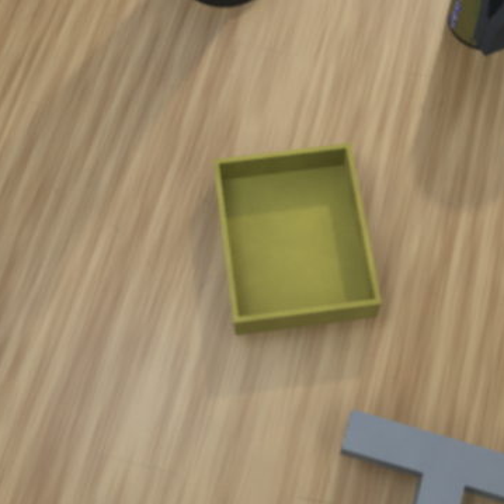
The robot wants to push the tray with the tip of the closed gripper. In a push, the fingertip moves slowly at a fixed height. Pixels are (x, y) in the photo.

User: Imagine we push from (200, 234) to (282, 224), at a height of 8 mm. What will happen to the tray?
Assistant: It slides, and turns clockwise by about 10° (seen from above).

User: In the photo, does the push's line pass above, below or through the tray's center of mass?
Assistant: Above it

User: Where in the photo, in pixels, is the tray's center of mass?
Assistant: (293, 240)
